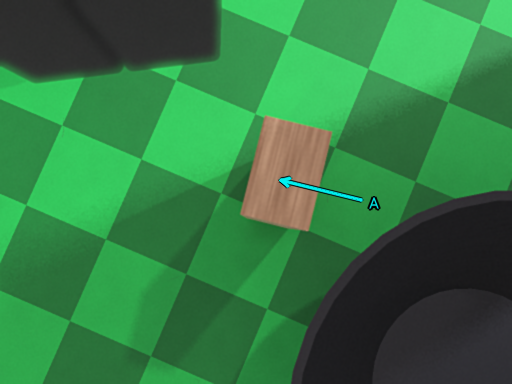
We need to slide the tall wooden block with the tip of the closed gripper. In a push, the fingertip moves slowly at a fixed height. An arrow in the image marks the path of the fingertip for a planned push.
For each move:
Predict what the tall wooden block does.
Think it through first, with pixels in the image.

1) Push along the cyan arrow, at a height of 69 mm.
Center of mass: (279, 184)
Path: (361, 200) to (281, 180)
The push is 69 mm up, and the edge of the base is 10 mm past the center of mass.
Tipping takes table friction over about 0.1, and most tables have more.
Answer: It starts to tip over.
